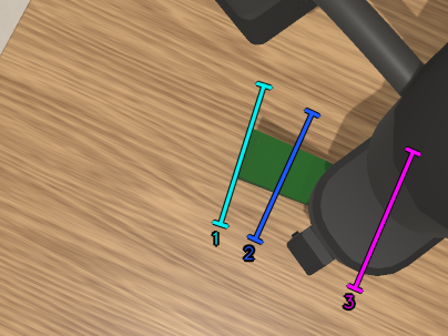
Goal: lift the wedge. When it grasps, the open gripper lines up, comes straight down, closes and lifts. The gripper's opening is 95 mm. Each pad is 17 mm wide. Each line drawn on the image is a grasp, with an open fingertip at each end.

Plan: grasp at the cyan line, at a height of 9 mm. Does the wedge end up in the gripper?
Yes.
